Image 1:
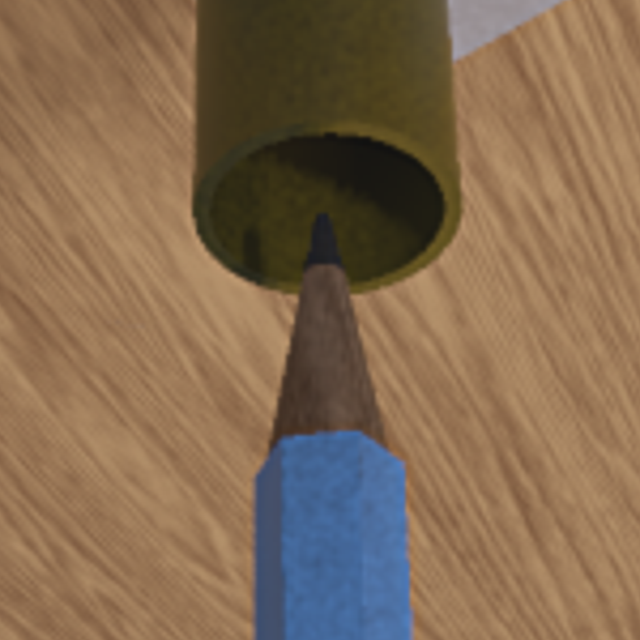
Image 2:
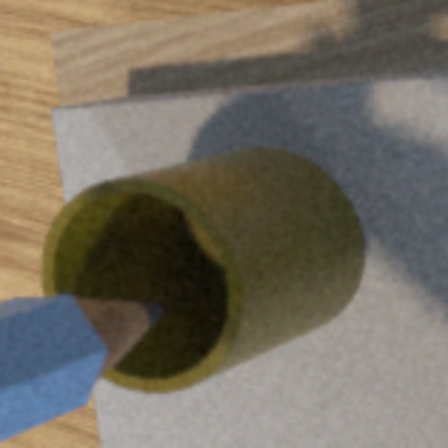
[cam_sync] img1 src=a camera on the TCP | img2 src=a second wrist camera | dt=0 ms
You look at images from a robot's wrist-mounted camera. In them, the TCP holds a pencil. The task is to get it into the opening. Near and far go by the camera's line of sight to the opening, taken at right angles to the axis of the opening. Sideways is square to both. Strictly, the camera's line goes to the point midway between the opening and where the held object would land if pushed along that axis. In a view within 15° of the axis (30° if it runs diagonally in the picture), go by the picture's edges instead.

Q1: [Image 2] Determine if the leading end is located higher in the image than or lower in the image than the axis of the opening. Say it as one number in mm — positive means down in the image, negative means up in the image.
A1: 2.8
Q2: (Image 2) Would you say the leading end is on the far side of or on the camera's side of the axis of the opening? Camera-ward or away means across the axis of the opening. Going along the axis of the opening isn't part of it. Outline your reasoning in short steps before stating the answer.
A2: Image 2: leading end at (157, 310), opening at (138, 285)
Image 1: leading end at (322, 217), opening at (327, 213)
Let g be the gap along the axis, d the offset away from image 2's camera, and s the offset downward in image 2
s ≈ 2.8 mm
In image 2 it looks -0.8 mm out along the axis: 0.43 g + 0.9 d - 0.01 s = -0.8
In image 1 it looks 0.3 mm out along the axis: 0.76 g + 0.38 d - 0.52 s = 0.3
Solving: g = 3.6 mm, d = -2.6 mm
Answer: camera's side
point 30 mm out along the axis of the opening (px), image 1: (335, 537)
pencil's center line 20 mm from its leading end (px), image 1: (327, 433)
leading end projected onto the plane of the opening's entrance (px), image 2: (172, 304)
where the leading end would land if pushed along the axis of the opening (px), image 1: (321, 181)
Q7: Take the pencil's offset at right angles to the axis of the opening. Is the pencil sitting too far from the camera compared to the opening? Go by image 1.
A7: No
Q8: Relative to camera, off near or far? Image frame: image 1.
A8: Near
